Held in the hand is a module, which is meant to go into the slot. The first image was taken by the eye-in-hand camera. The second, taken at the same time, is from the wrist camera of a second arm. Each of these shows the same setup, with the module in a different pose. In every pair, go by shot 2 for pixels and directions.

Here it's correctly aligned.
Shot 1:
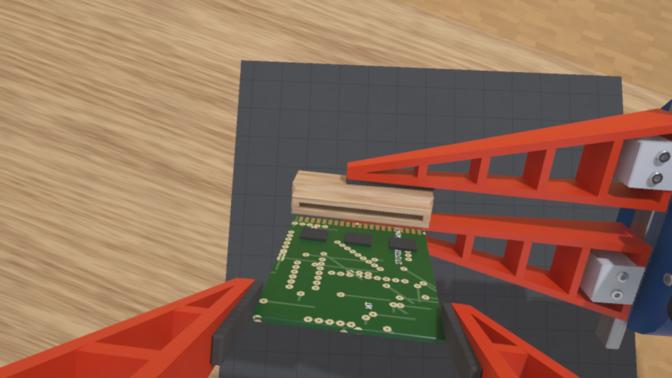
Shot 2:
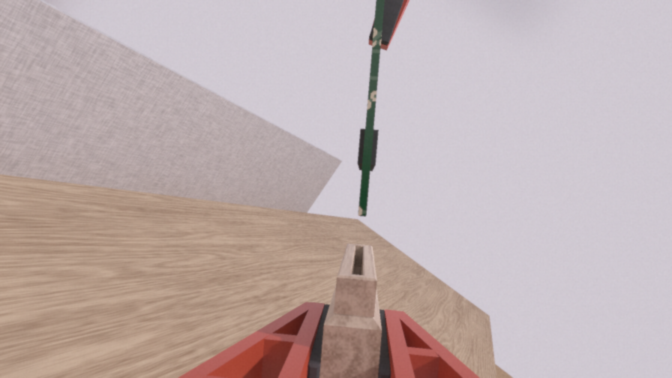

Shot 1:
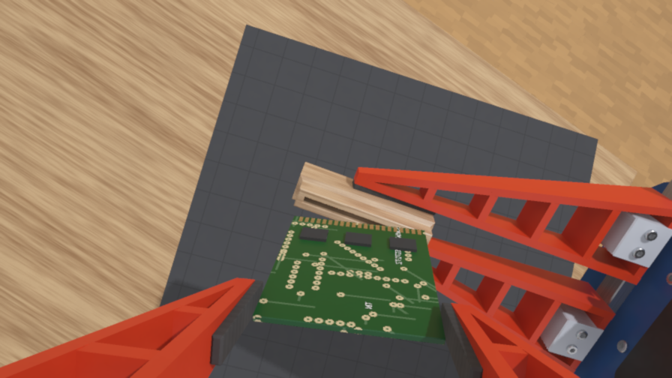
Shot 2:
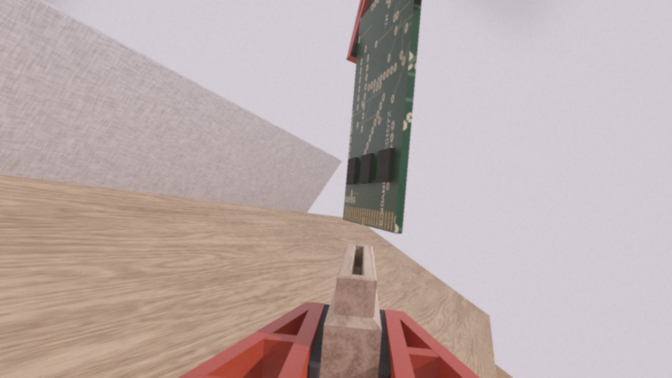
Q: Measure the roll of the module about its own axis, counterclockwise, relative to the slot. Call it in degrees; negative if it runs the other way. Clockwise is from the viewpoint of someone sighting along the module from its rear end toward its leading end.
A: 15
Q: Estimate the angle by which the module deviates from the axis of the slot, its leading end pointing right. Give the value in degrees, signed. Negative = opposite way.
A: 0
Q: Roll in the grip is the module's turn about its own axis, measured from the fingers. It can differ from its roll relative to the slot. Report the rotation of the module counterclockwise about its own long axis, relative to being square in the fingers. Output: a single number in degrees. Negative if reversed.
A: 0
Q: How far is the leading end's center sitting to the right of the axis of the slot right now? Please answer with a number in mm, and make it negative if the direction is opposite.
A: 1.3
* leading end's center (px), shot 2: [366, 225]
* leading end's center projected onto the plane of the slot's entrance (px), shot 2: [364, 256]

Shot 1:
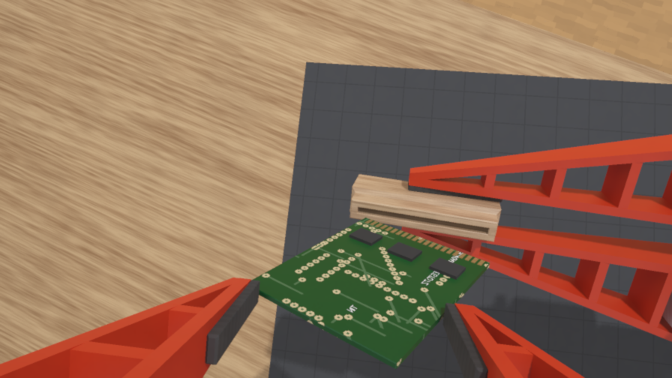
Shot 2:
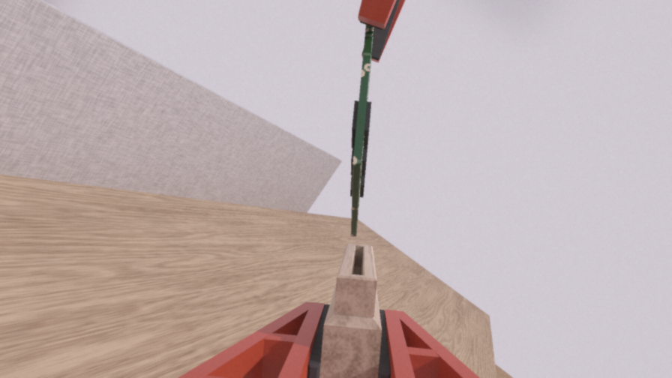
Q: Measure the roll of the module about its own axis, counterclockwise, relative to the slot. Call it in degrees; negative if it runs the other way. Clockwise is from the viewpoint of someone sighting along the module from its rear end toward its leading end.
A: 0
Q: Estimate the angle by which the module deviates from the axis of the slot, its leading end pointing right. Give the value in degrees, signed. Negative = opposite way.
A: 0
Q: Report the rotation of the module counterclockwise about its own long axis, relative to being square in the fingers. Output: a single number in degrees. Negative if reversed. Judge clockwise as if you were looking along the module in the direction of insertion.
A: 0
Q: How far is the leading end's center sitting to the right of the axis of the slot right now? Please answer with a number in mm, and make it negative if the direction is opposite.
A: -1.8
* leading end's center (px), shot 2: [354, 207]
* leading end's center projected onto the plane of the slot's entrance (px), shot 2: [350, 257]

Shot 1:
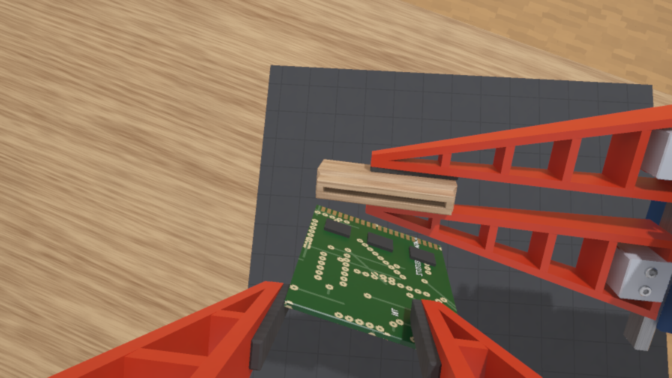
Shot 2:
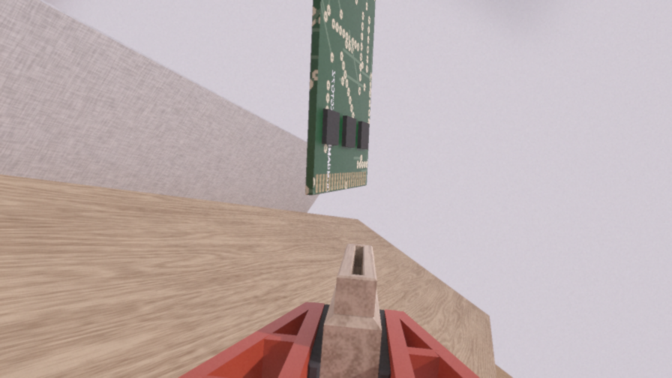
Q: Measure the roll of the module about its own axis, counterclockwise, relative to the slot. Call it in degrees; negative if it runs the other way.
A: -13
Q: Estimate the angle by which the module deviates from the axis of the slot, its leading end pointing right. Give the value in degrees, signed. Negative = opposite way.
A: 2
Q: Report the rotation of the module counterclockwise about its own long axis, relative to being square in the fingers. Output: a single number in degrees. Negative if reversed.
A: -13
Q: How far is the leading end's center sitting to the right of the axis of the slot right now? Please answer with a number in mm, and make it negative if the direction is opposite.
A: -5.3
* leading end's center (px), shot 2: [341, 189]
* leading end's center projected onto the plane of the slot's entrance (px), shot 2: [336, 254]

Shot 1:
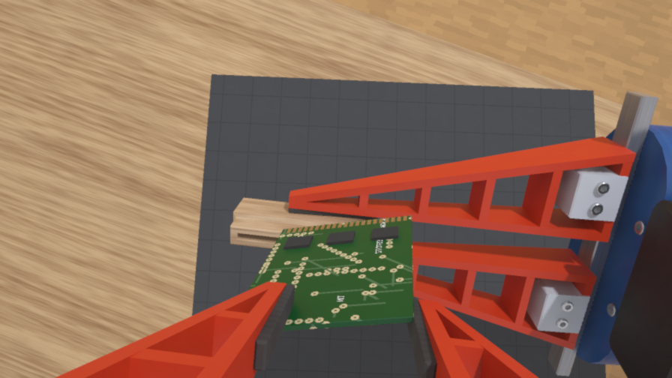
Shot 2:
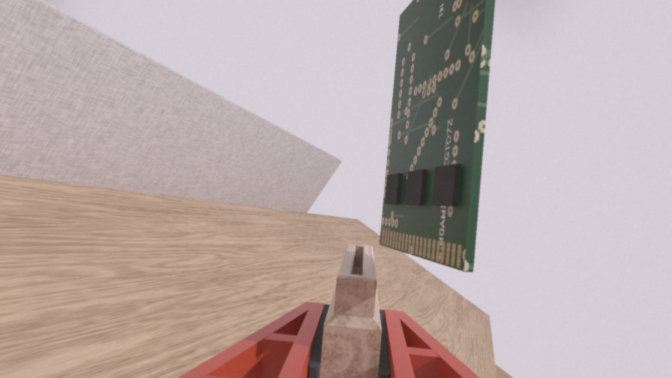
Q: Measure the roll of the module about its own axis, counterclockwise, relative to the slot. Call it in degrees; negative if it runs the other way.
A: 15
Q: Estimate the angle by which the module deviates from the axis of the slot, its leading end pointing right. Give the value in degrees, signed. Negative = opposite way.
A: 0
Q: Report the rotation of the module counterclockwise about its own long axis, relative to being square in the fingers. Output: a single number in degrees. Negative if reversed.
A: 15
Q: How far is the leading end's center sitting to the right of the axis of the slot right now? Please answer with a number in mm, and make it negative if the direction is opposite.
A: 12.1
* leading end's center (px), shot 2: [415, 255]
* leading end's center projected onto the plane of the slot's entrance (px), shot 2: [414, 274]
